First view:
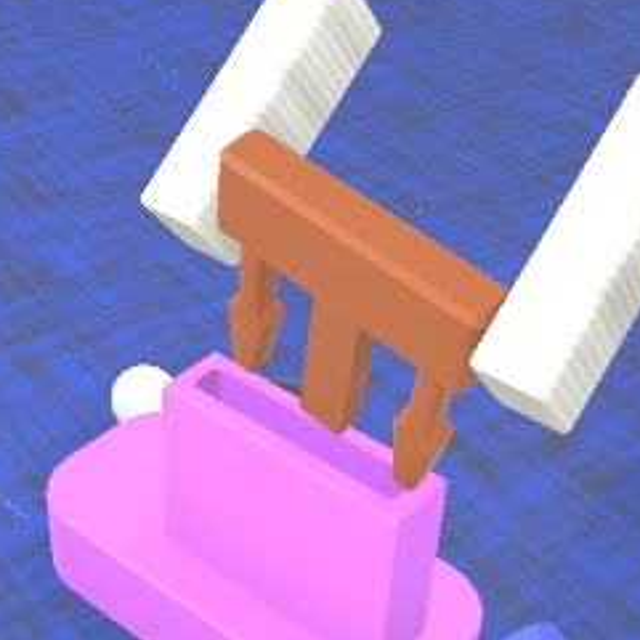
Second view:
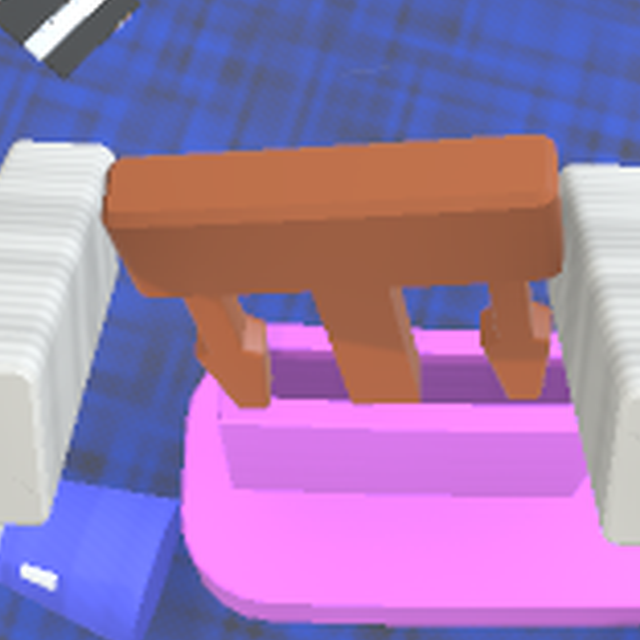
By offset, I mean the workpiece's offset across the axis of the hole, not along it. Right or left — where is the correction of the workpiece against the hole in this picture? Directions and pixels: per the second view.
Right

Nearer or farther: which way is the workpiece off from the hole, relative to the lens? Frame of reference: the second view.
Nearer

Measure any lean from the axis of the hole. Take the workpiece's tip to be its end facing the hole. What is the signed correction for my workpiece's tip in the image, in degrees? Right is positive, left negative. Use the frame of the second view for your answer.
-12°

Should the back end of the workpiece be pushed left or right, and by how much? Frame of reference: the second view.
Right, 12°

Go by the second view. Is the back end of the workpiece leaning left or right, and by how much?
Left, 12°

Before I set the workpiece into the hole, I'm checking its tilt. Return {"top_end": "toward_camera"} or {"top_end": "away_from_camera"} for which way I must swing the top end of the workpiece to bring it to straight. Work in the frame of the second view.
{"top_end": "toward_camera"}

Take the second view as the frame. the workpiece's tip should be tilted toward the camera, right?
no

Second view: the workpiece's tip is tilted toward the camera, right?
yes
